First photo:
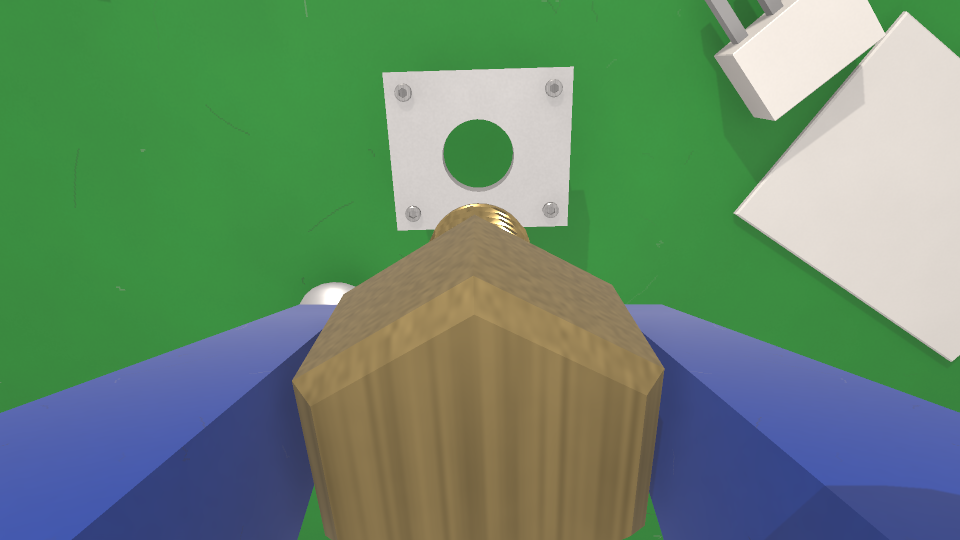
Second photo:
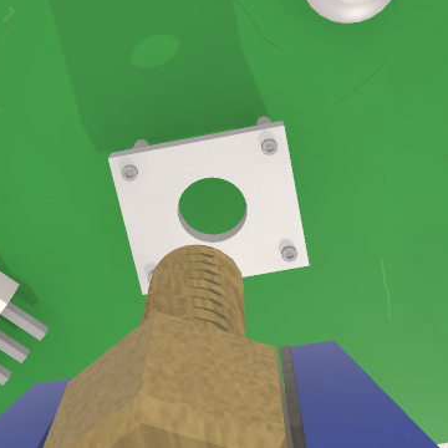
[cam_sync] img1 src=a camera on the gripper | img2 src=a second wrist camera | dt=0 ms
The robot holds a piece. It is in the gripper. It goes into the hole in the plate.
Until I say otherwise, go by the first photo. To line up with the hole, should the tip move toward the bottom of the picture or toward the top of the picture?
up
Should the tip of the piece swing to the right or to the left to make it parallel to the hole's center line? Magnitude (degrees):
0.3° right
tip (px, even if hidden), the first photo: [479, 250]
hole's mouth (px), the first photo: [478, 156]
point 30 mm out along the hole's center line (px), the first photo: [477, 176]
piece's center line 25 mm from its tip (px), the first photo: [479, 308]
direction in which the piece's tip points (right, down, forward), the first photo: [-0.01, -0.38, 0.93]
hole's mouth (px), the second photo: [212, 210]
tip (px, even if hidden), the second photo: [197, 285]
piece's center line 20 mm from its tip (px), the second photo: [191, 343]
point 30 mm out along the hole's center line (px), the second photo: [209, 256]
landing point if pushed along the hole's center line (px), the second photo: [206, 185]
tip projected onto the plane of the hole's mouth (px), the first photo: [479, 184]
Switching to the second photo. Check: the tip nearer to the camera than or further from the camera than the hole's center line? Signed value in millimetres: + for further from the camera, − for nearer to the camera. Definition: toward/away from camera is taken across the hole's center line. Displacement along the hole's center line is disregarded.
-8.1
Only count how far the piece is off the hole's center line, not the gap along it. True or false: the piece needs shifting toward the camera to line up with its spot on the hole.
False
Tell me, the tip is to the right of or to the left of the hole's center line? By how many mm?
2.5 mm left
